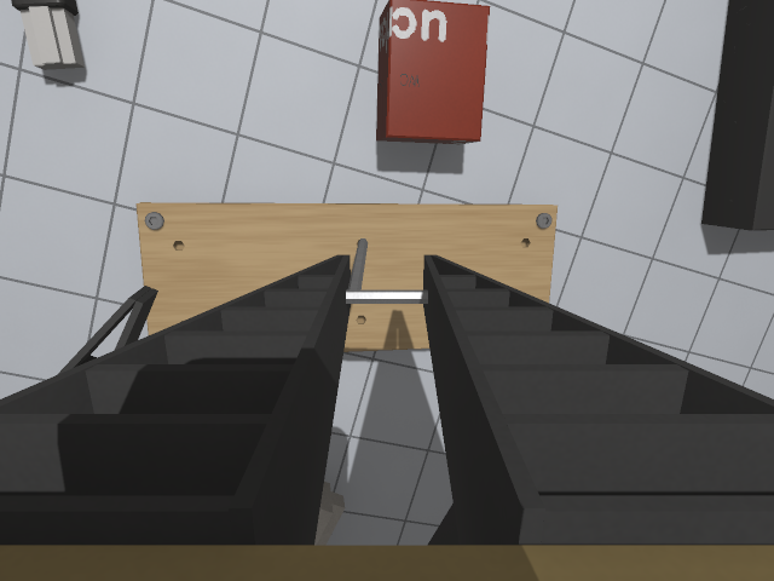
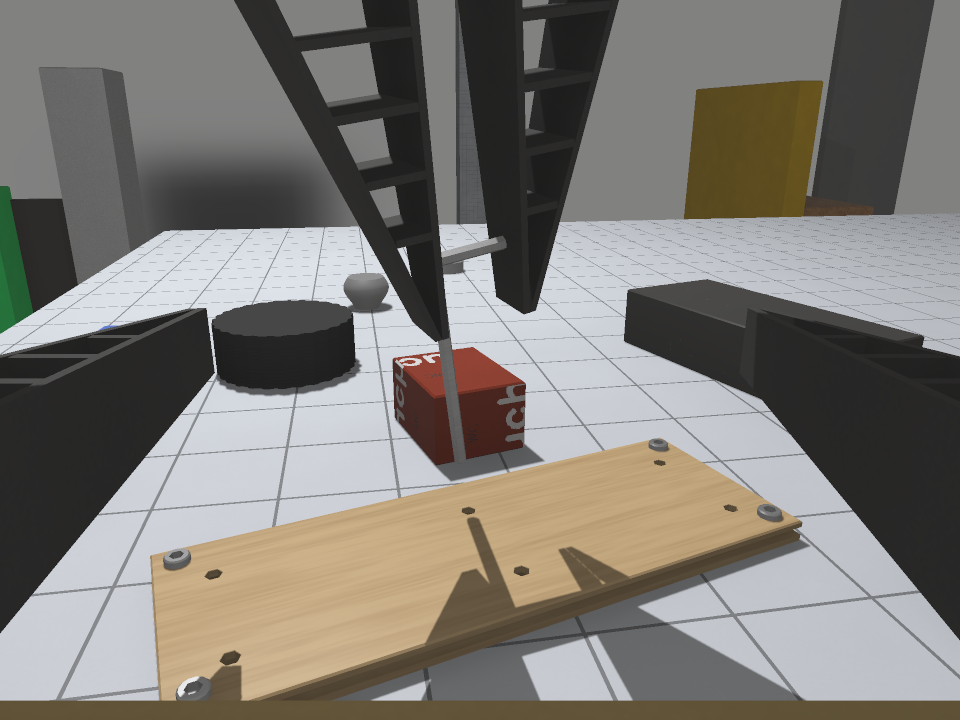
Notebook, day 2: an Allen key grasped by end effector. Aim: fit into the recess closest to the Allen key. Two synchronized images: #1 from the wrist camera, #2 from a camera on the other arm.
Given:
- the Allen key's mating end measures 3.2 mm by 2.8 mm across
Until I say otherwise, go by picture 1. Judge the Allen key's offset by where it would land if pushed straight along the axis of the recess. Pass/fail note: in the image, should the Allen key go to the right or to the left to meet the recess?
To the right

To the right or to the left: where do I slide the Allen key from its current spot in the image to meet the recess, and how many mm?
To the right, 1.0 mm

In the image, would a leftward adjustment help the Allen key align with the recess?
No

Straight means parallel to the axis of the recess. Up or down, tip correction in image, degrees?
Down 6°

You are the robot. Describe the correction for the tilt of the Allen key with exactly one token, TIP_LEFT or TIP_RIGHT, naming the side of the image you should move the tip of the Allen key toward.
TIP_LEFT

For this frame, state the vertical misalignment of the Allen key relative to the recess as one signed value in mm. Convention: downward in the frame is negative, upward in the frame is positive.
+2.4 mm

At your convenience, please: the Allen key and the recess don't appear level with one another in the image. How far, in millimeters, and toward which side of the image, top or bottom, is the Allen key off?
Toward the top, 2.4 mm

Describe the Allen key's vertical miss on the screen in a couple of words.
Too far up
